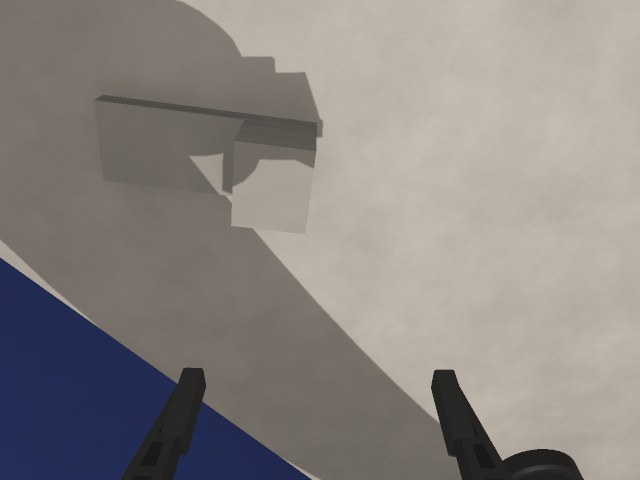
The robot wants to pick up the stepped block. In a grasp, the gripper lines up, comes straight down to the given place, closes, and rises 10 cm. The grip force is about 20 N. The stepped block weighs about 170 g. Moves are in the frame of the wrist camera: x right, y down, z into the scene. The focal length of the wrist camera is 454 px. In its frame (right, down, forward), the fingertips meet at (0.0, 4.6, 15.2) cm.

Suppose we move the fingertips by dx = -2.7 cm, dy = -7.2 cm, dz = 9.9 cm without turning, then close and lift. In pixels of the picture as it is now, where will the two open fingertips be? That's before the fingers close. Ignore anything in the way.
(202, 192) and (339, 193)

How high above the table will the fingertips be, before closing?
5.9 cm

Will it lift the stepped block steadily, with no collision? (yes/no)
no

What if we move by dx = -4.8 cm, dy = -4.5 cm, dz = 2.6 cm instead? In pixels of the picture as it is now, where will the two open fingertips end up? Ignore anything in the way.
(99, 242) and (293, 244)

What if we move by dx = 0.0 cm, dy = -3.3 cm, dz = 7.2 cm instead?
(242, 266) and (396, 267)

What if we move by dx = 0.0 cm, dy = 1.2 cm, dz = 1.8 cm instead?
(217, 394) and (420, 396)
